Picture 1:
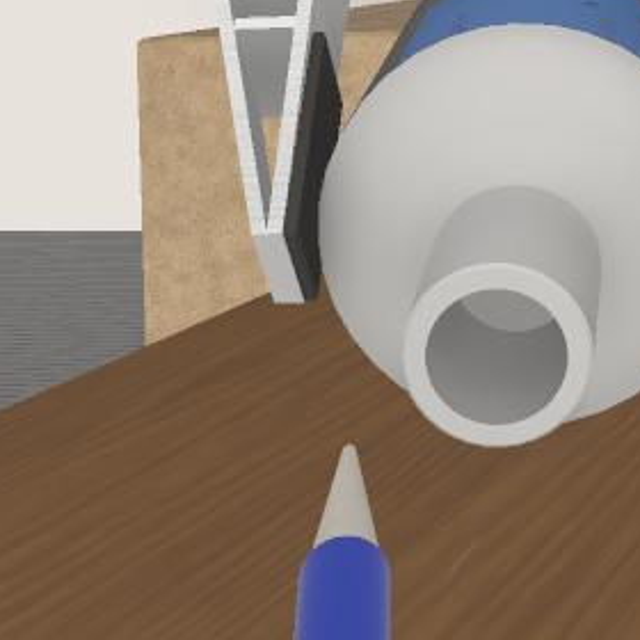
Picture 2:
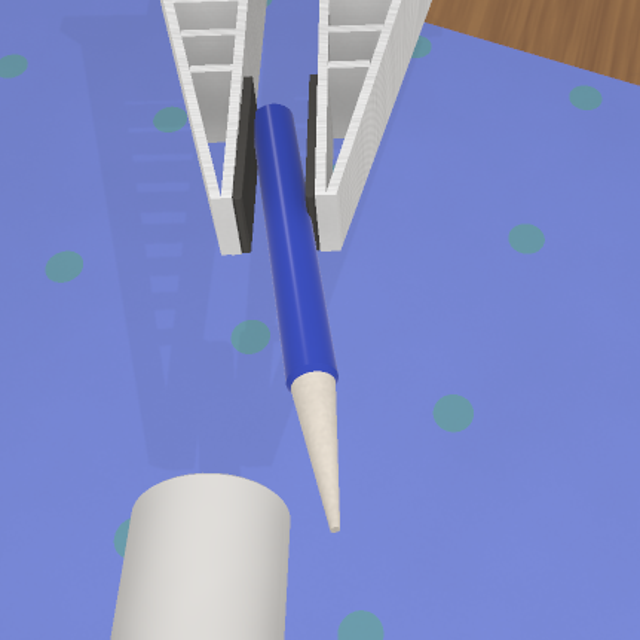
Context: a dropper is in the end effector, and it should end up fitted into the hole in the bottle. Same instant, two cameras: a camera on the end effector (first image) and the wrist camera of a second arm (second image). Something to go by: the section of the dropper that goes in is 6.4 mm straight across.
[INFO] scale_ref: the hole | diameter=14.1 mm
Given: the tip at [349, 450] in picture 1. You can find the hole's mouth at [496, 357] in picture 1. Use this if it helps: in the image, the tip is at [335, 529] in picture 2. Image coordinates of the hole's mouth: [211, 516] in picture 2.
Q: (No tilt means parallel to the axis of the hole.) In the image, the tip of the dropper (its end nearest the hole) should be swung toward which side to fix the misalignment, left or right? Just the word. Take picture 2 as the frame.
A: left
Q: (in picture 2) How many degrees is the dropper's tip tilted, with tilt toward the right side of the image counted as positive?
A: 9°
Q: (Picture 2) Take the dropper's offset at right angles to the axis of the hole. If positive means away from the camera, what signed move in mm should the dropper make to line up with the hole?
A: -6.2 mm
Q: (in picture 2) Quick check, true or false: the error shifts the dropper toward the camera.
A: False
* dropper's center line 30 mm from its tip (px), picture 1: [342, 616]
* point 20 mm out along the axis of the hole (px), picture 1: [475, 452]
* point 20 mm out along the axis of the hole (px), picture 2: [226, 383]
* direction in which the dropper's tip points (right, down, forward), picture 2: [0.20, 0.62, -0.76]
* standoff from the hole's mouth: 2.4 mm
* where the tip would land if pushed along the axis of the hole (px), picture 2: [334, 546]
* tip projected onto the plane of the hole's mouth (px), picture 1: [353, 439]
